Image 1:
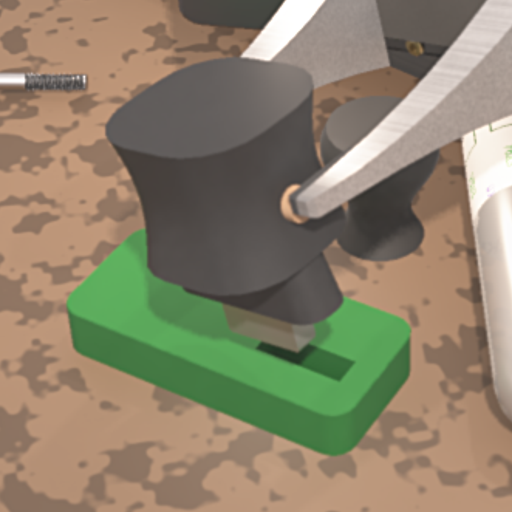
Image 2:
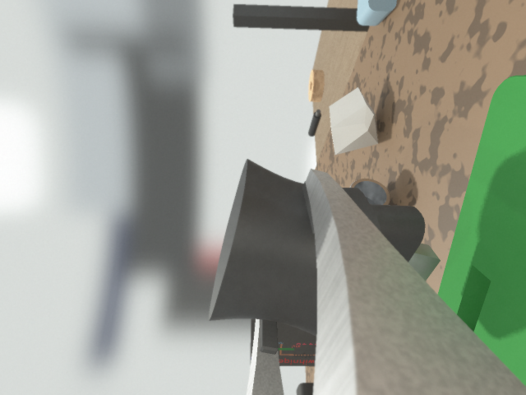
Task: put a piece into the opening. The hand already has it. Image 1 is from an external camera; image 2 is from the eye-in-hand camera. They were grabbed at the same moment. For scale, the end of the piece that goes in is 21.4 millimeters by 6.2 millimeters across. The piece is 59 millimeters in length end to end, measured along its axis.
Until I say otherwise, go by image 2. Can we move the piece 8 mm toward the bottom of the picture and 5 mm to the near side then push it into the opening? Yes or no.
No. Swing the piece's rear end 10° toward the bottom of the picture and 10° to the far side, pivoting on its leading end. Twist it 9° counterclockwise, as seen from its rear end. Then make that move, and slide it straight in.
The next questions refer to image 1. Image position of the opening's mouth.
[305, 355]
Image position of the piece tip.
[272, 334]
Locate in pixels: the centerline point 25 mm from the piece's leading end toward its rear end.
[246, 242]
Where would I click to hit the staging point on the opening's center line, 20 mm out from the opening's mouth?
[302, 290]
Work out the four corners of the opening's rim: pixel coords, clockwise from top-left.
[271, 329], [356, 361], [339, 381], [254, 348]
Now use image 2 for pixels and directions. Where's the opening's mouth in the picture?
[470, 306]
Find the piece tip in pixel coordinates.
[417, 278]
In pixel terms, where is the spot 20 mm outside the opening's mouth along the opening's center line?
[400, 305]
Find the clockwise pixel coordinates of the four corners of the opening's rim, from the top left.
[472, 264], [491, 281], [468, 348], [452, 328]
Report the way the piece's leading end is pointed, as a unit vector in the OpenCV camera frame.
[0.96, 0.24, 0.13]
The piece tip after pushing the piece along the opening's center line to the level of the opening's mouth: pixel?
[455, 279]
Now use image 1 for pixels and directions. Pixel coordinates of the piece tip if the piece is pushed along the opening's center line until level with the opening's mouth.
[274, 372]
